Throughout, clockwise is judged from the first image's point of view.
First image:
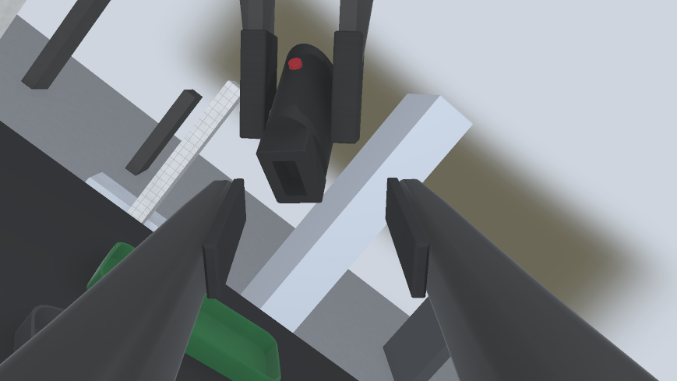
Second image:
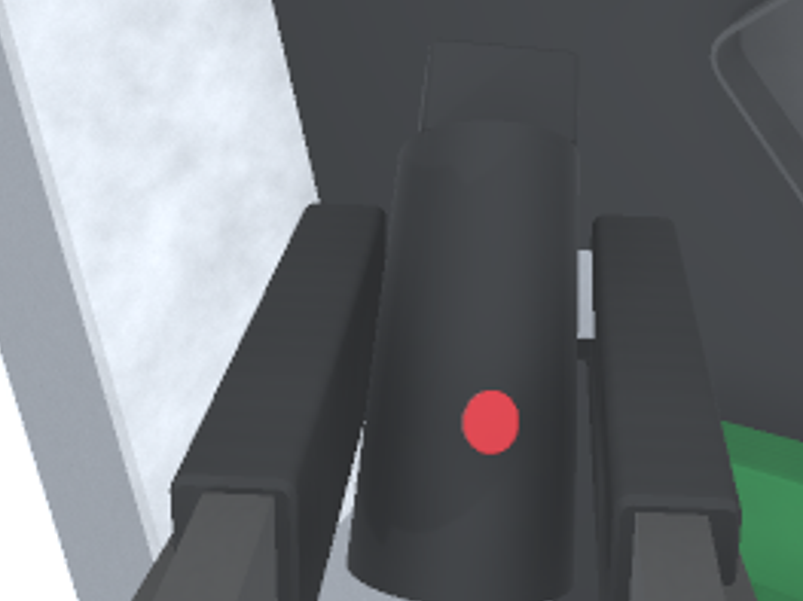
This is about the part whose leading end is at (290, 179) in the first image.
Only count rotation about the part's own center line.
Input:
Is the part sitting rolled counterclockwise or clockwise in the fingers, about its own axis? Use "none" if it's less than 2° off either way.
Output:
counterclockwise
